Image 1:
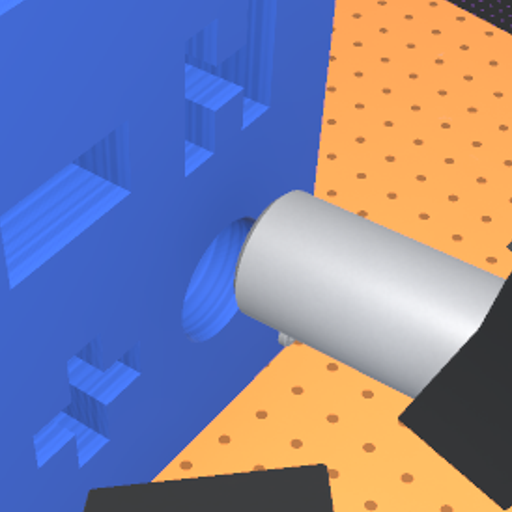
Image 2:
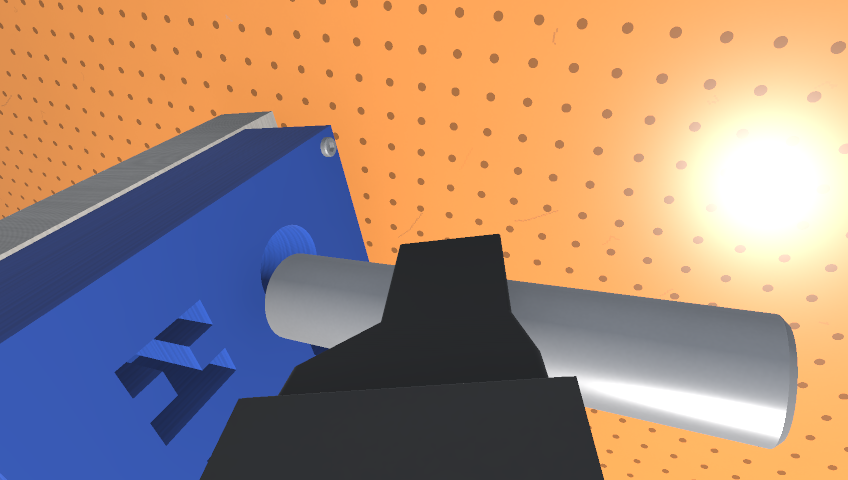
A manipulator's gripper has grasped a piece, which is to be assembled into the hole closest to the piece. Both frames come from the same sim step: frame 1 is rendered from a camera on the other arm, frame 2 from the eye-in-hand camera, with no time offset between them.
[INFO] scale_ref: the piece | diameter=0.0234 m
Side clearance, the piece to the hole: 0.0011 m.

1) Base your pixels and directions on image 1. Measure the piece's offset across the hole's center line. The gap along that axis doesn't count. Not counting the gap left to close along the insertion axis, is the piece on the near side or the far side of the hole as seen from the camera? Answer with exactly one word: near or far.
near

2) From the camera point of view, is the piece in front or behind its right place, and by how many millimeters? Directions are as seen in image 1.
In front, 8.9 mm

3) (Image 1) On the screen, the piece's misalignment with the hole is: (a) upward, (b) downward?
(a) upward

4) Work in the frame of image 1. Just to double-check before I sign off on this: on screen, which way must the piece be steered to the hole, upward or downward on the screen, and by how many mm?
Downward, 8.4 mm

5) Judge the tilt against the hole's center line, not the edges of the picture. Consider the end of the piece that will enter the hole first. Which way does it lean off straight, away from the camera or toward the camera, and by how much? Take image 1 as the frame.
Away from the camera, 2°

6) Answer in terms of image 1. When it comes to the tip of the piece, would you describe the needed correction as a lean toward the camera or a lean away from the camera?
Toward

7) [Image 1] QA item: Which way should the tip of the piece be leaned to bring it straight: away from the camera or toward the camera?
The tip should be leaned 2° toward the camera.
